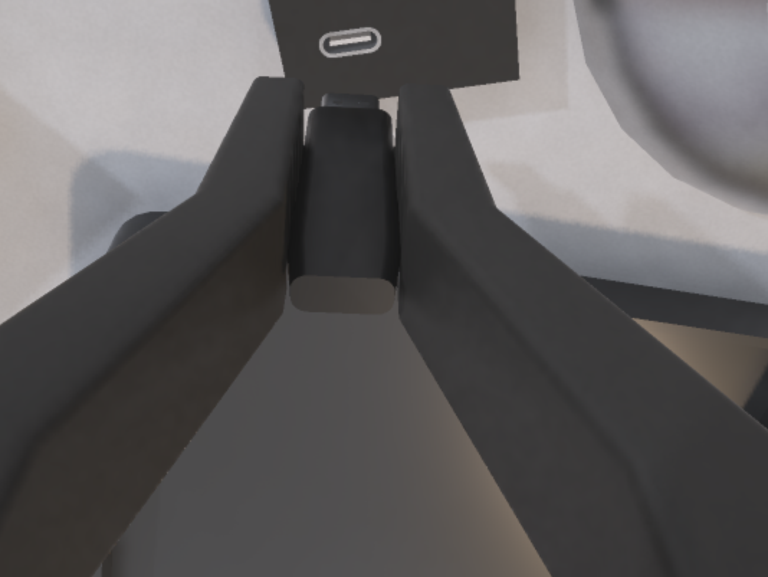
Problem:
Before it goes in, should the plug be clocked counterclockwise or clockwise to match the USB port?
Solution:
counterclockwise
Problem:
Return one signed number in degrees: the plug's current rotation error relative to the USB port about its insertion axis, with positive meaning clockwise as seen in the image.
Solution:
12
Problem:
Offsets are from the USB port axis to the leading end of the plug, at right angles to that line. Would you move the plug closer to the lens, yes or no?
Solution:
Yes
